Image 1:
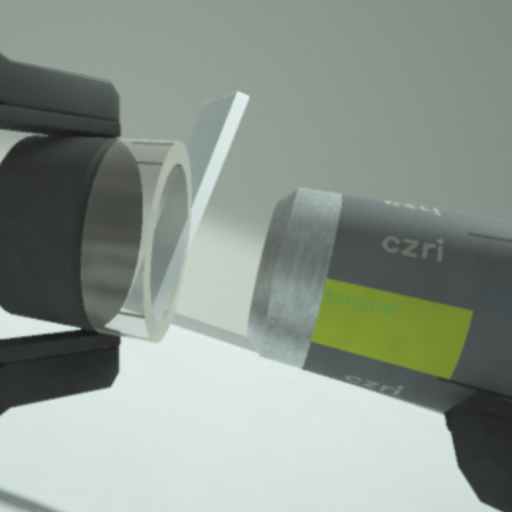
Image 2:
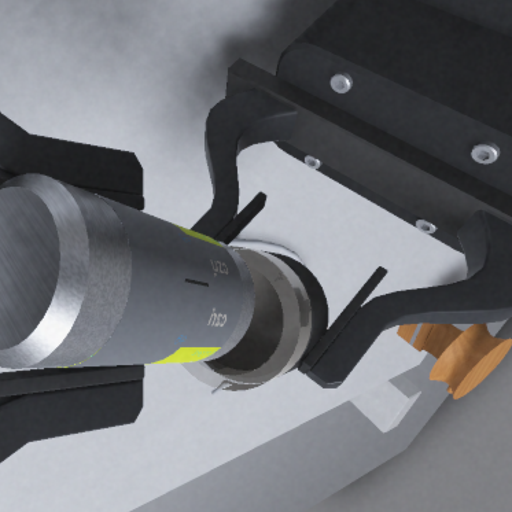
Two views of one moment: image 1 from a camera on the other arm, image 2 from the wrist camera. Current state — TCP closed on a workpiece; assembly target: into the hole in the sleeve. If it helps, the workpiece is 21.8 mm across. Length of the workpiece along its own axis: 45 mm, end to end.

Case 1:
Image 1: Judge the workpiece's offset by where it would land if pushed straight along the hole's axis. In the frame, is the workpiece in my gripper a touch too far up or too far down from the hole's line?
down
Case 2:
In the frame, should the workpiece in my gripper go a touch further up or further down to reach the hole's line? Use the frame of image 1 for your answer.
up
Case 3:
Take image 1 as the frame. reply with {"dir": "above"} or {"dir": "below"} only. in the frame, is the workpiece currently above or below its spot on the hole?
{"dir": "below"}
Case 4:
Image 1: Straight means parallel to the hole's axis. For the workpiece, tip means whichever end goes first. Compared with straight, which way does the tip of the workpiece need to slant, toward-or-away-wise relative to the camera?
Toward the camera
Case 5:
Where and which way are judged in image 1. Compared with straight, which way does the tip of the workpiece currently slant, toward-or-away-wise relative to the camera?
Away from the camera
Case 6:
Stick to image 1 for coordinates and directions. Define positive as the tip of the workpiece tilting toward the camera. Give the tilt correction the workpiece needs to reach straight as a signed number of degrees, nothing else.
3
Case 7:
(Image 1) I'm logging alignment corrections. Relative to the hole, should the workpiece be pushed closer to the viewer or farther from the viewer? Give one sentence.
It should be pushed farther from the viewer.
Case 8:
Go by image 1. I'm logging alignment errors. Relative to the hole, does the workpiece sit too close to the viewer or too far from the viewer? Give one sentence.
It sits too close to the viewer.
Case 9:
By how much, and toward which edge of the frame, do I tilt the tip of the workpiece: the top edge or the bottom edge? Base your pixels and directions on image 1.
6° toward the bottom edge
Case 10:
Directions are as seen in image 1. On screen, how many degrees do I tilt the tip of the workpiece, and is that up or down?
6°, down
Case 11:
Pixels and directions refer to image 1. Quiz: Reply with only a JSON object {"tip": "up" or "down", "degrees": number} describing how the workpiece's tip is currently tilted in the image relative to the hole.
{"tip": "up", "degrees": 6}
